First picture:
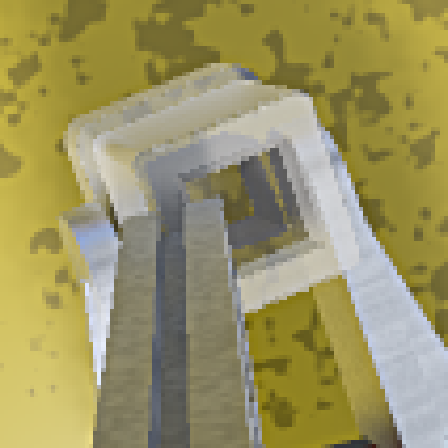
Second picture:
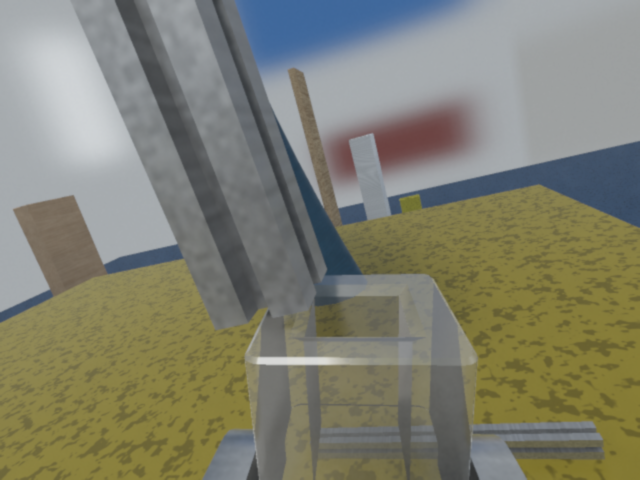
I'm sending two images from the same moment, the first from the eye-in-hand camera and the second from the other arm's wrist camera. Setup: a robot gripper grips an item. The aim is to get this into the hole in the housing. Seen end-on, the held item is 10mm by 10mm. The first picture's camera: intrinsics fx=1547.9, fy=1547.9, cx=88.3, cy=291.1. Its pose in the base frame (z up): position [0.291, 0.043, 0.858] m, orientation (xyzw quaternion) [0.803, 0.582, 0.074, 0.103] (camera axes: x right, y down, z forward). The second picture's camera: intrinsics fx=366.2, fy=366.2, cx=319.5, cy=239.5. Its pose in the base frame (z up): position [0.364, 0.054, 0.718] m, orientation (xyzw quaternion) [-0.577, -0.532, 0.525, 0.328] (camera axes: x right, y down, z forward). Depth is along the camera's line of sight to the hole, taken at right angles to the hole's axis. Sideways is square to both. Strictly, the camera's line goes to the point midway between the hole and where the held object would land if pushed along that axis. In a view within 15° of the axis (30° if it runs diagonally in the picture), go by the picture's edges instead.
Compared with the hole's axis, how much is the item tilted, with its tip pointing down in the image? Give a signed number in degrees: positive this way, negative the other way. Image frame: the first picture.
-12
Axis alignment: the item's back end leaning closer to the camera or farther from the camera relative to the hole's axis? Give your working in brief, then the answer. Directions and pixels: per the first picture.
Tip at (182, 253)
30 mm back along its center line: (183, 344)
If it were straight, that would be at (274, 310)
The difference has a component of 59.4 px closer to the camera
At about 11.26 px/mm, that's 59.4 / 11.26 = 5.3 mm
Its back end leans asin(5.3 / 30) = 10° that way, so its tip points farther from the camera
So: Closer
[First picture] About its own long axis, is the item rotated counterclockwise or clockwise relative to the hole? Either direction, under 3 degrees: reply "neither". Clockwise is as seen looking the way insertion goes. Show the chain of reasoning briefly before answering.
Across its tip, its midline runs from (134, 263) to (230, 243)
Matched to the hole, that would run from (136, 269) to (228, 237)
So it's rolled about 6° clockwise
So: Clockwise
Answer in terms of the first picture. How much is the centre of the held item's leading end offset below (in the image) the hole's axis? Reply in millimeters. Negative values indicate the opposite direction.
7.1
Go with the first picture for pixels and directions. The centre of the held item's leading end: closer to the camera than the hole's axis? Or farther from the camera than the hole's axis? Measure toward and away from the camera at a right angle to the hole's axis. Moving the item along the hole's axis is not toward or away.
Closer
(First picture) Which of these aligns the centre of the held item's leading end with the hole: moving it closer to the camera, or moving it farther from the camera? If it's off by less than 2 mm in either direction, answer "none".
Farther
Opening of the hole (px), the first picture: (251, 212)
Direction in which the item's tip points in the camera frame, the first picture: [0.05, -0.28, 0.96]
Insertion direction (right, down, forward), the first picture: [-0.20, -0.18, 0.96]
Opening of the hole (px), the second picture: (356, 306)
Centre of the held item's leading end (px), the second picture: (276, 297)
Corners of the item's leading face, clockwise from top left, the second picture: (252, 287), (327, 269), (308, 310), (215, 330)
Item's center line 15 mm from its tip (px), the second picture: (224, 163)
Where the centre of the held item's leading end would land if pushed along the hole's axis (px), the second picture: (277, 311)
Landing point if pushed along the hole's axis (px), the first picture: (178, 251)
